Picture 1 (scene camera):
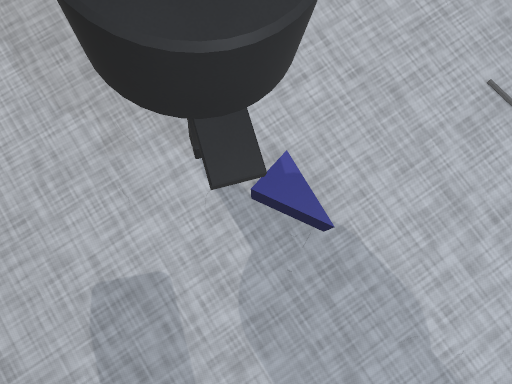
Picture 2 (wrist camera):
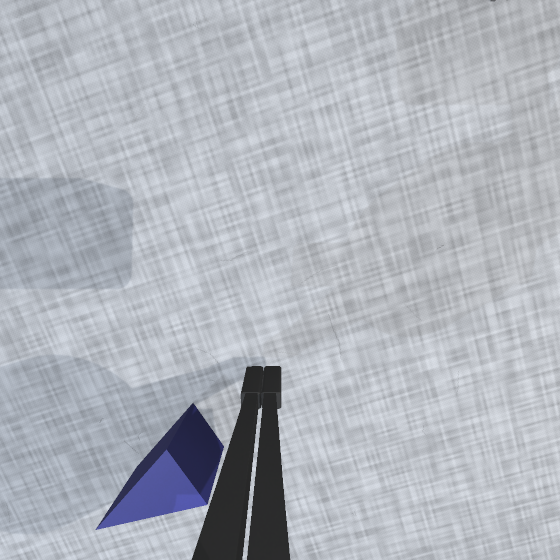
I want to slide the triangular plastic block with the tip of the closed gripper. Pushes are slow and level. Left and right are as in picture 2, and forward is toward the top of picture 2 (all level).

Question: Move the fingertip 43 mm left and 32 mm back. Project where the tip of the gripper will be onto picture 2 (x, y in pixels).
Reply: (183, 429)

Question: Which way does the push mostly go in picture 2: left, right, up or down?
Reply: left

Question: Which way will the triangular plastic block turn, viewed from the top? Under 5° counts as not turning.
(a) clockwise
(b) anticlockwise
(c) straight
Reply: b
